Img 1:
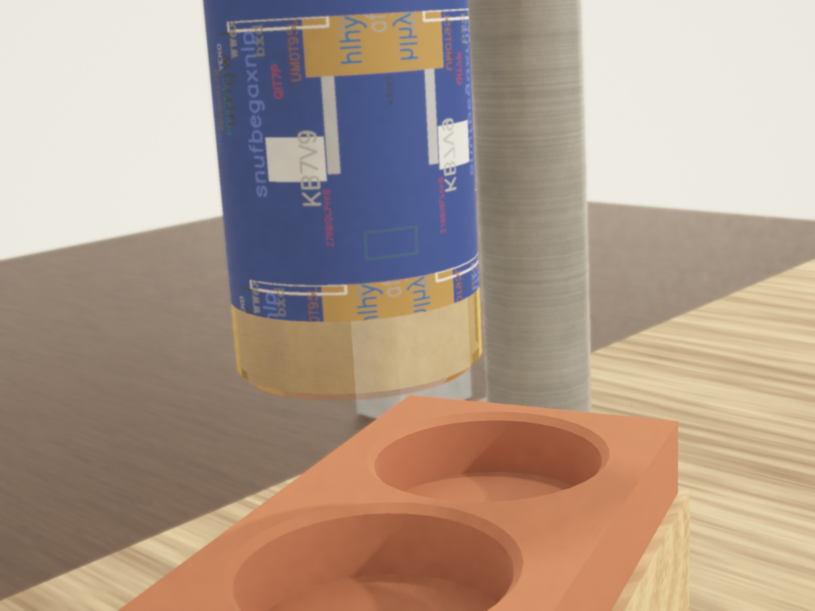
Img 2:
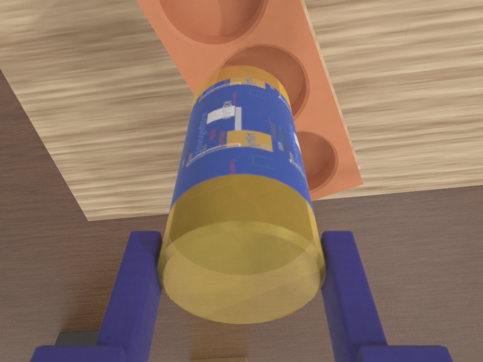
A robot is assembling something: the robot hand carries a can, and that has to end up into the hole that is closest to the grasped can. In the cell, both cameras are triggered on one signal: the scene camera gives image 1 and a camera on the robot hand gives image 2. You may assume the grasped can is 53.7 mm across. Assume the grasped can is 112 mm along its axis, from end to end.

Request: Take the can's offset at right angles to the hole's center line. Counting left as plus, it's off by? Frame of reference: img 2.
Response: 12.1 mm

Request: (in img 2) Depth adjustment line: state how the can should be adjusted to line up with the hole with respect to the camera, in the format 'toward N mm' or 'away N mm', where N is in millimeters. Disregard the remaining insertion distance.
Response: away 10.0 mm

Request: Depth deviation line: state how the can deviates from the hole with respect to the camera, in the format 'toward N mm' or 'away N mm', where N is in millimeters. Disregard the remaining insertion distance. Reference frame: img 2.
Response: toward 10.0 mm
